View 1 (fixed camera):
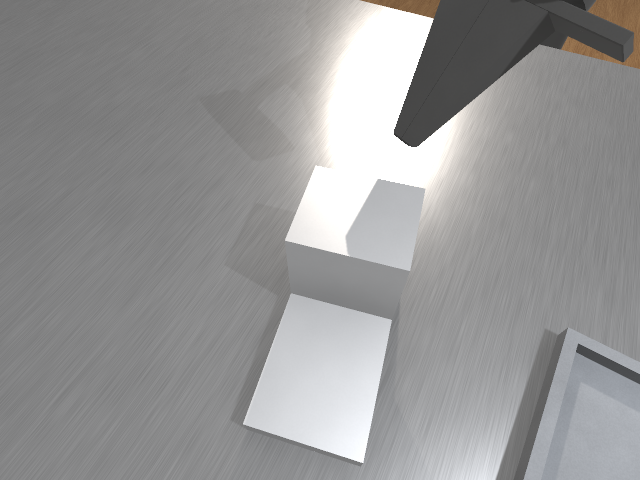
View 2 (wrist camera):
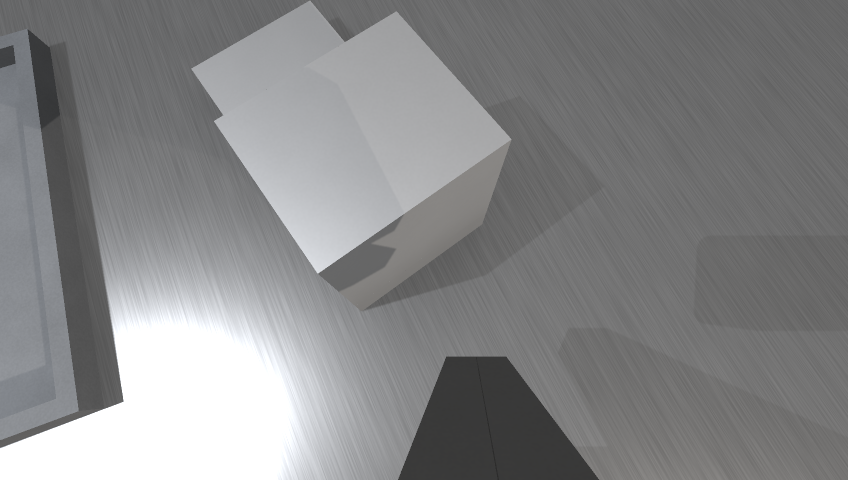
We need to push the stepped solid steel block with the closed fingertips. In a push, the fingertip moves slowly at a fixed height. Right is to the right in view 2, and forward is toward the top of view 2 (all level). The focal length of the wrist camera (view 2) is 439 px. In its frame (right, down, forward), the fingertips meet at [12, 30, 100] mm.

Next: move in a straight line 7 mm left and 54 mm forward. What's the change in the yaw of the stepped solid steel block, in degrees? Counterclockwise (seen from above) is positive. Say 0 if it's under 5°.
9

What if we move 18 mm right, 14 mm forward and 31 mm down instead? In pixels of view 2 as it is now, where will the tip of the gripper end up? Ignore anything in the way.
[524, 321]
